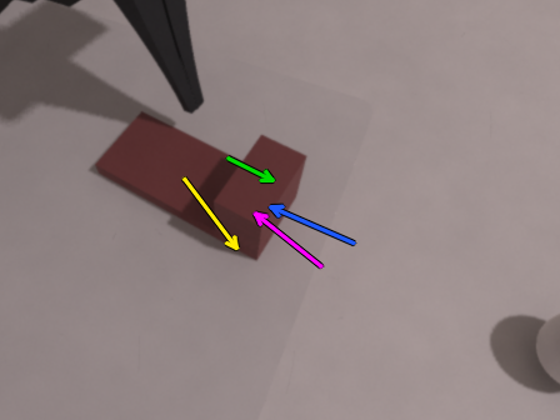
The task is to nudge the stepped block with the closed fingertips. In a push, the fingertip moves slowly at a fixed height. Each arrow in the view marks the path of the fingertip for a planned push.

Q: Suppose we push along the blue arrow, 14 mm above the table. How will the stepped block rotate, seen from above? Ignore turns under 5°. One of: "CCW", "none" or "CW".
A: none
